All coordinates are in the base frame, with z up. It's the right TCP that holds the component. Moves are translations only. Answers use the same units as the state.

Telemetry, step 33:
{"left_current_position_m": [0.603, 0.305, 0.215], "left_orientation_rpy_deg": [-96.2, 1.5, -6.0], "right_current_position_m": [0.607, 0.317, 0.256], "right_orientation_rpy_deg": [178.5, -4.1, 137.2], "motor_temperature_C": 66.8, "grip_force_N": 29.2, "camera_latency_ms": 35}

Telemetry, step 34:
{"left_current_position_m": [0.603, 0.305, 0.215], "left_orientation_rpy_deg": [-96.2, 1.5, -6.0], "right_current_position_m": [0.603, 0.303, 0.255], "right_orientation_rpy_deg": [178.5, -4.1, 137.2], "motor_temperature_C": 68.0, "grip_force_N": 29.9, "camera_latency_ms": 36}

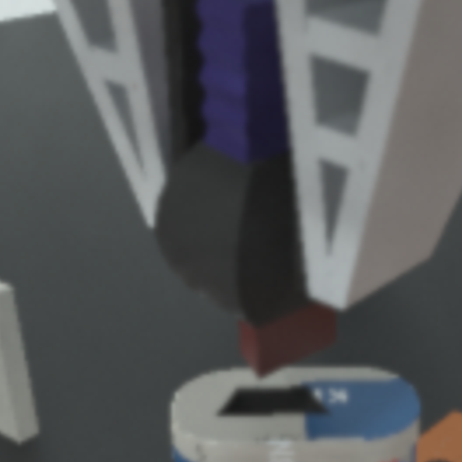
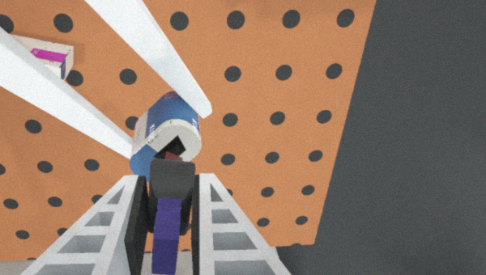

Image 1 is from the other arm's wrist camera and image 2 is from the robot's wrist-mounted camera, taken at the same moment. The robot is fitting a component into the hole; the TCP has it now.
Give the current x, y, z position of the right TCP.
[0.603, 0.303, 0.255]
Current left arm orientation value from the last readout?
[-96.2, 1.5, -6.0]
